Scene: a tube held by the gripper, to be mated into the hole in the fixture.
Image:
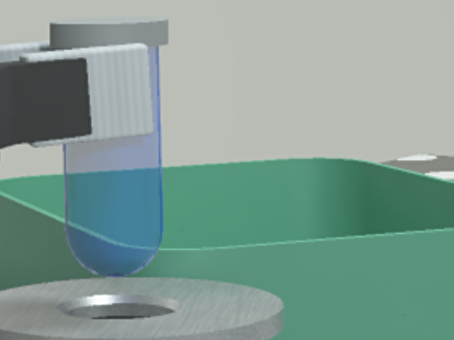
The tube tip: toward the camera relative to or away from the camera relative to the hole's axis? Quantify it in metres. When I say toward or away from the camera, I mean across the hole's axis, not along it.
toward, 0.0002 m
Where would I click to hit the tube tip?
[115, 275]
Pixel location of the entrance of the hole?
[119, 306]
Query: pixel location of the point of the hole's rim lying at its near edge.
[119, 317]
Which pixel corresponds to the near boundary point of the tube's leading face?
[115, 277]
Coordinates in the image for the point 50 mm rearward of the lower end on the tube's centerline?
[110, 89]
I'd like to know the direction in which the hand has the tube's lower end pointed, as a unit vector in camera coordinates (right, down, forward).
[0.03, 1.00, 0.09]
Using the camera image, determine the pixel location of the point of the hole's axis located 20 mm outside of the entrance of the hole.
[117, 232]
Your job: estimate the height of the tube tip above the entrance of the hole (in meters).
0.0085 m
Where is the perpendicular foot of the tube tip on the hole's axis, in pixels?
[118, 275]
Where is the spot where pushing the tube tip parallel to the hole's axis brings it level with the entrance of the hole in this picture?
[116, 306]
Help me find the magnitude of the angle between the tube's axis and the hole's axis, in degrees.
0 degrees
